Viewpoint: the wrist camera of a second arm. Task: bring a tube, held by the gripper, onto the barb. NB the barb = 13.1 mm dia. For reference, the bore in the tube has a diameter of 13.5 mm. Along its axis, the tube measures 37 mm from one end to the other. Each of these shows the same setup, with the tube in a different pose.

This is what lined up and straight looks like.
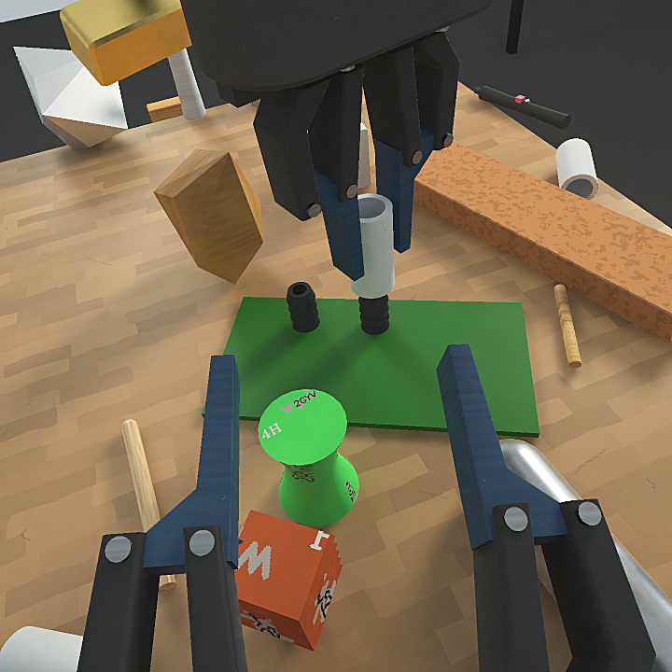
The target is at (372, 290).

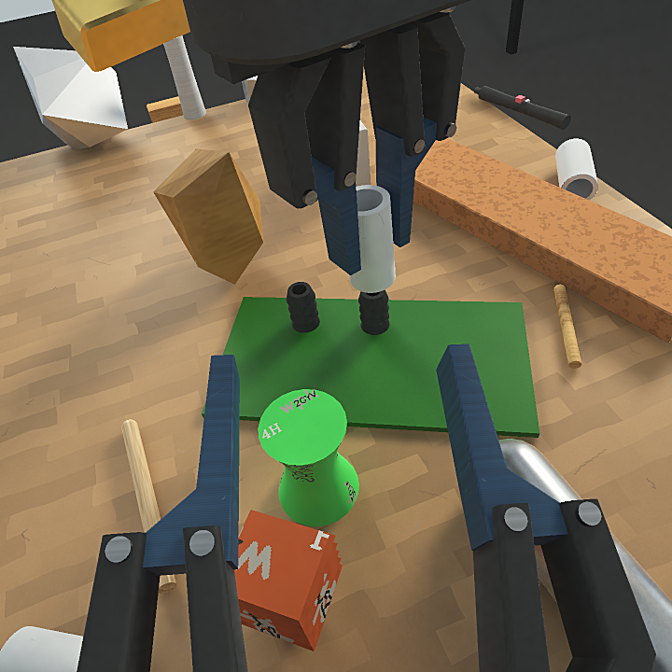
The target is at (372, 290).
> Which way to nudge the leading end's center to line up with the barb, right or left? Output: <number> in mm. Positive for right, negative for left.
0

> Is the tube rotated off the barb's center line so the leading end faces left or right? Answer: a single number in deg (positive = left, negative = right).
-2
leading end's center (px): (372, 277)
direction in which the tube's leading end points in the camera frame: [0.13, 0.66, 0.74]

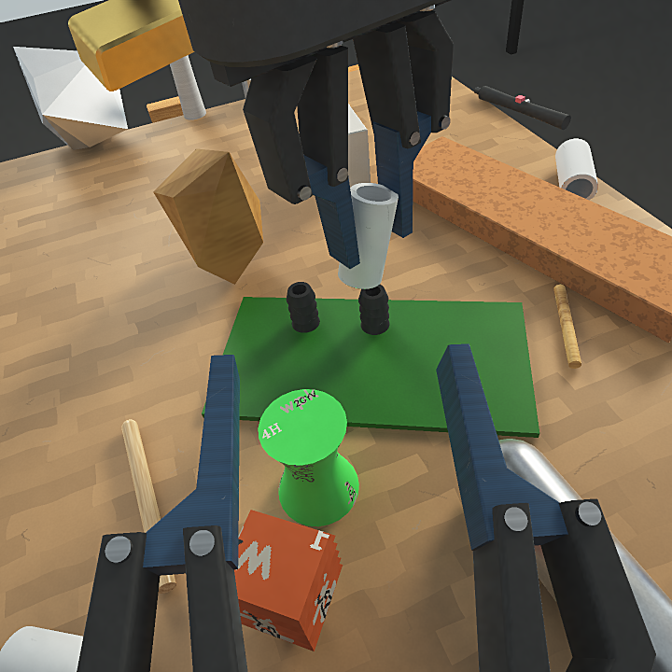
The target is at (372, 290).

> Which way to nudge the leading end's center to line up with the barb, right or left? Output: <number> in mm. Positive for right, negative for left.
5

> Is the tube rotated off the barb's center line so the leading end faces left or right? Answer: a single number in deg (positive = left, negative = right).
12
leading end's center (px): (359, 276)
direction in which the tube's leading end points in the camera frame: [-0.12, 0.77, 0.63]

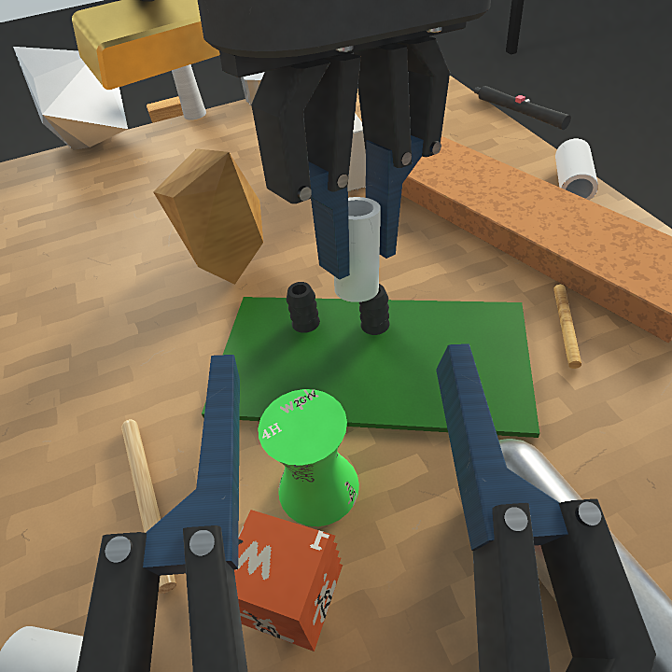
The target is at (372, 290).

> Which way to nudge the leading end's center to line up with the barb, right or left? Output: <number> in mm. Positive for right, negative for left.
7

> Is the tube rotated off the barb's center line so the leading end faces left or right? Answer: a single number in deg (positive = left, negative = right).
4
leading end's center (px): (356, 289)
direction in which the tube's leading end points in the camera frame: [0.03, 0.77, 0.64]

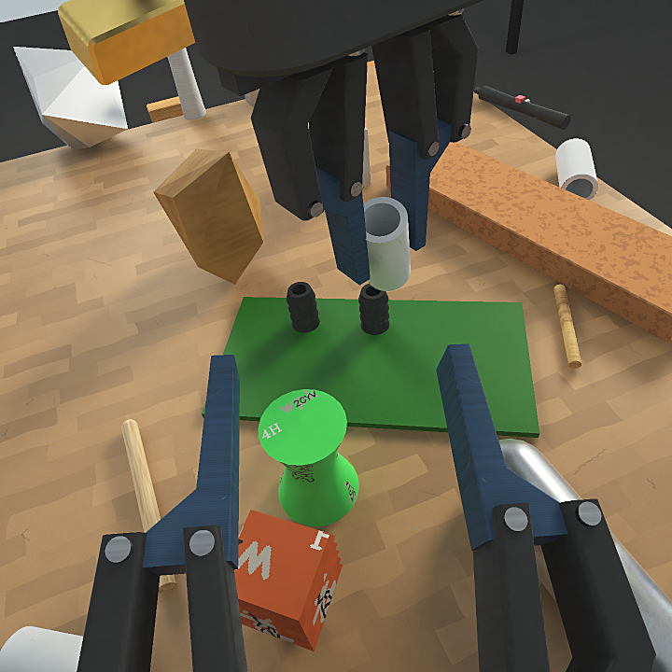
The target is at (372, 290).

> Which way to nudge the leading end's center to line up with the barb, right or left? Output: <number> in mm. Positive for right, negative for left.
-7

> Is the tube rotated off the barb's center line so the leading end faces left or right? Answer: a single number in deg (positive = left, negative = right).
-3
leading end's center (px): (387, 271)
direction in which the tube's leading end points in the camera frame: [0.15, 0.36, 0.92]

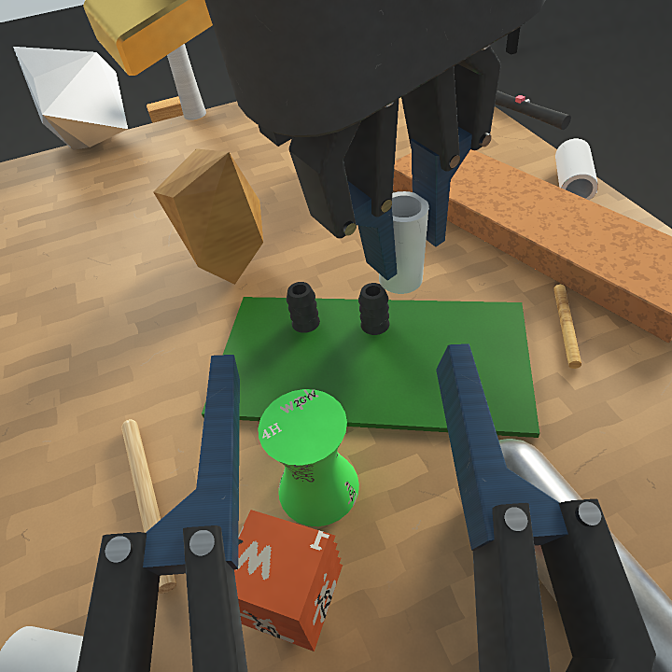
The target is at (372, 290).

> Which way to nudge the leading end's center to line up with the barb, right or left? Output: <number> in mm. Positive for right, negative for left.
-12

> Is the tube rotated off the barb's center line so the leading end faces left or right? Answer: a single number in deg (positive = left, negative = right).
2
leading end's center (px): (400, 278)
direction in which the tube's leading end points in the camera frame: [0.06, 0.64, 0.77]

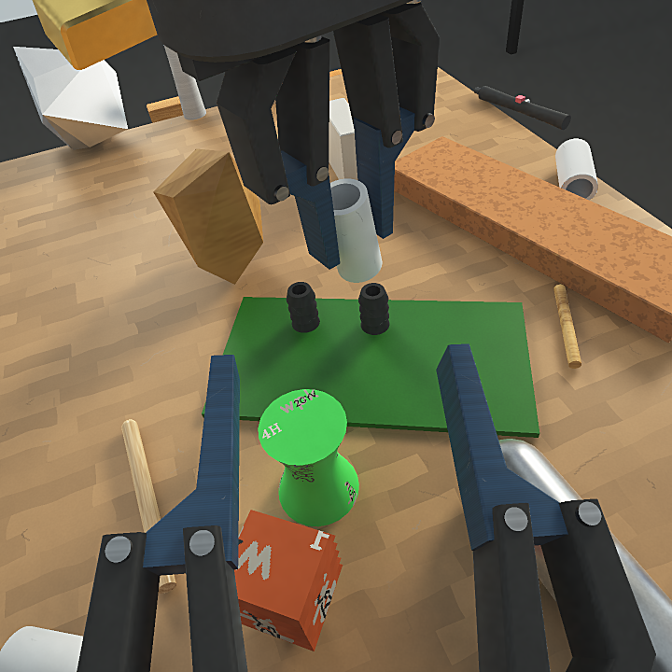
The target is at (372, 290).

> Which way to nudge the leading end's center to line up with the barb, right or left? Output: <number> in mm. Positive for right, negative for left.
5

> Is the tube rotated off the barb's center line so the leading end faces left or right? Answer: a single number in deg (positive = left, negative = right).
-6
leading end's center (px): (359, 265)
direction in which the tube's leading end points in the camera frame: [0.21, 0.55, 0.81]

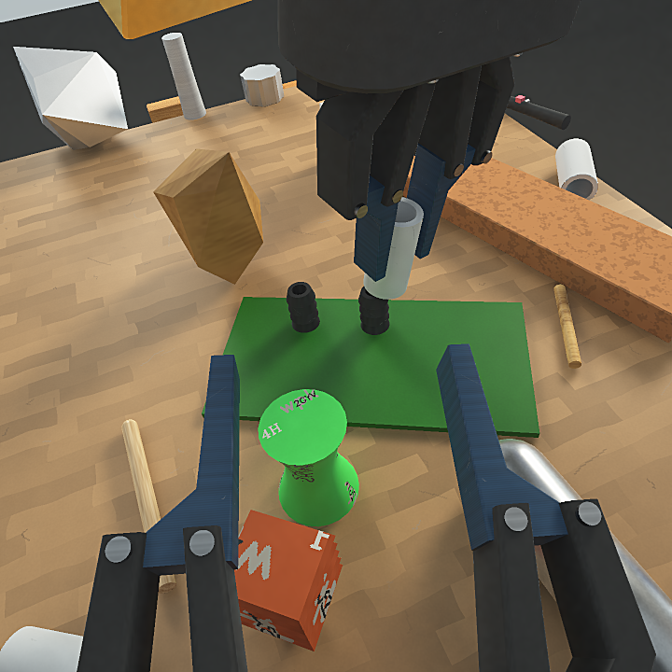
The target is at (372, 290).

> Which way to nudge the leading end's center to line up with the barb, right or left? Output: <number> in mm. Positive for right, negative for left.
-5

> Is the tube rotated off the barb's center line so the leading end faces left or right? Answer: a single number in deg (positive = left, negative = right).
10
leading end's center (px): (385, 284)
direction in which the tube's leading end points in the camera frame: [-0.07, 0.65, 0.76]
